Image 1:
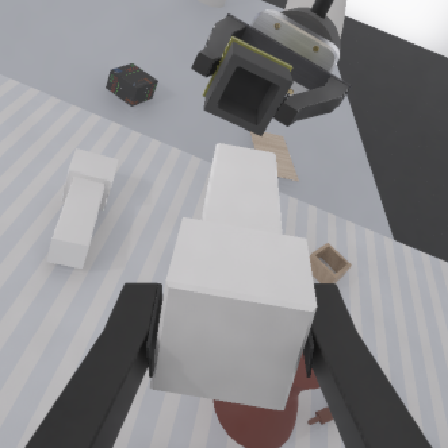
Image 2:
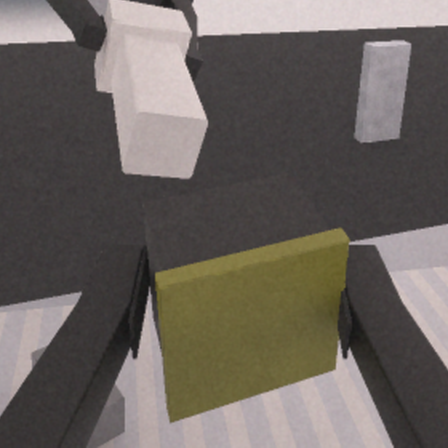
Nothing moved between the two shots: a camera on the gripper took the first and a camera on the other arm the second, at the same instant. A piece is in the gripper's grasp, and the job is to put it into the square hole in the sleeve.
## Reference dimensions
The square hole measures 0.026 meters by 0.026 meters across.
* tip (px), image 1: [241, 174]
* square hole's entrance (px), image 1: [247, 96]
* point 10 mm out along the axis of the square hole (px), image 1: [248, 103]
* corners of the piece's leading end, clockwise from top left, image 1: [216, 142], [276, 153], [264, 205], [207, 195]
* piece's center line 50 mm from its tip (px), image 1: [236, 243]
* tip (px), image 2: [165, 146]
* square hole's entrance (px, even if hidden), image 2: [220, 244]
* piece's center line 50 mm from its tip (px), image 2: [148, 80]
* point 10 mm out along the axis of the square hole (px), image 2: [209, 219]
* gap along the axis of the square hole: 64.3 mm
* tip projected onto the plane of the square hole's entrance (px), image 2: [217, 280]
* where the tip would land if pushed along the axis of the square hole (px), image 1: [239, 115]
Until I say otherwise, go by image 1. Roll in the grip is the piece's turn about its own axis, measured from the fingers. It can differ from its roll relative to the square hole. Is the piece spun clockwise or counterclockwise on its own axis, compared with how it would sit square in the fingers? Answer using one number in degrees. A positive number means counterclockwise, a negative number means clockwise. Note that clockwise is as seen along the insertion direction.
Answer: -10
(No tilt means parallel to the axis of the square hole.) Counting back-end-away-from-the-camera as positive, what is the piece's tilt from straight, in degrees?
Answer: -3 degrees
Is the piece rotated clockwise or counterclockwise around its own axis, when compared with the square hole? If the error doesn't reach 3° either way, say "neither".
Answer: counterclockwise
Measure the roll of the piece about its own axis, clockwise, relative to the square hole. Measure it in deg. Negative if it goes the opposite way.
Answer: -17
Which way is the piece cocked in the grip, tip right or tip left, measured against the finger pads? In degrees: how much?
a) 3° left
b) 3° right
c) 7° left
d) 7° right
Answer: b
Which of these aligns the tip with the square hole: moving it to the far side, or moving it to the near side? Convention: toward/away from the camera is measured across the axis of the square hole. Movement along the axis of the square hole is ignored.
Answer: near side
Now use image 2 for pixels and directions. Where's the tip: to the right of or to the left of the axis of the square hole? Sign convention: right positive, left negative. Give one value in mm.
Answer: -3.9
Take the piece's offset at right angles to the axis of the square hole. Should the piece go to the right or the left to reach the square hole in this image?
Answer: The right
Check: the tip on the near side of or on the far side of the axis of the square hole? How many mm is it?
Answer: far side, 10.9 mm
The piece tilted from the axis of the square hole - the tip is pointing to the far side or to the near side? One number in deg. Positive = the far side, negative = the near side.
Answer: 1
